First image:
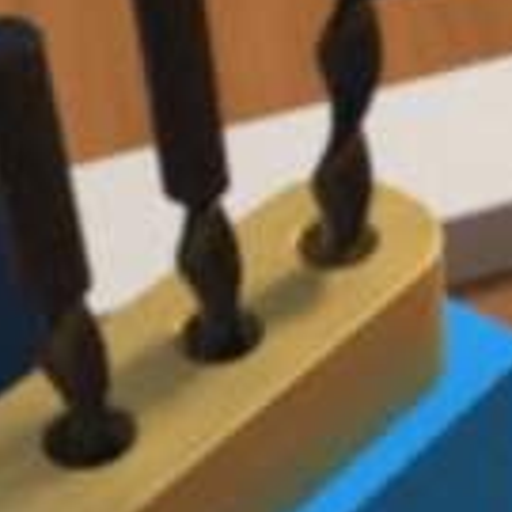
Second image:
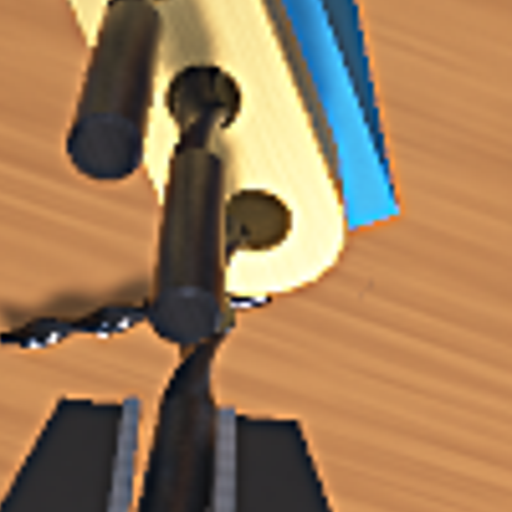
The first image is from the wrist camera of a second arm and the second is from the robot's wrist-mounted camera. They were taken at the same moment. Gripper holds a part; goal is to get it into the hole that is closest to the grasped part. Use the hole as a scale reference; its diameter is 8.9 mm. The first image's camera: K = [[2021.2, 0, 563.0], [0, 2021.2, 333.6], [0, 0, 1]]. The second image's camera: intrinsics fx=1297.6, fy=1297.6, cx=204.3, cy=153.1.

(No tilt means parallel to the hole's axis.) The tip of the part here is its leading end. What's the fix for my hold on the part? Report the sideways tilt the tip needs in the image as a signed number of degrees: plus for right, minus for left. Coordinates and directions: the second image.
-5°
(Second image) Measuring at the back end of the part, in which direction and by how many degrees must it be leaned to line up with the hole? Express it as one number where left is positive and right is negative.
-5°
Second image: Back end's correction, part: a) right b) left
a
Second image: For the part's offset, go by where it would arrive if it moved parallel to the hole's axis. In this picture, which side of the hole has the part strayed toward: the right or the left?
It has strayed toward the left.
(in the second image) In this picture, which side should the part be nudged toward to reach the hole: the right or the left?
It should be nudged toward the right.
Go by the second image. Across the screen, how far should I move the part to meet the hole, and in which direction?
3.8 mm to the right
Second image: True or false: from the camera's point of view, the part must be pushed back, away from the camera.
True
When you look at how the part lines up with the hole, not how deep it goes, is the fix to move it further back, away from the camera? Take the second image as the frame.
Yes
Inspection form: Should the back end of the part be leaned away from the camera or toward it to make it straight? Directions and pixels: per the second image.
The back end should be leaned 5° toward the camera.
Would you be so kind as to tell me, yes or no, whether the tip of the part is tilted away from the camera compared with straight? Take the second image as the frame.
No
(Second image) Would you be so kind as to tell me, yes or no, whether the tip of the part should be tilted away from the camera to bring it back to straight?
Yes
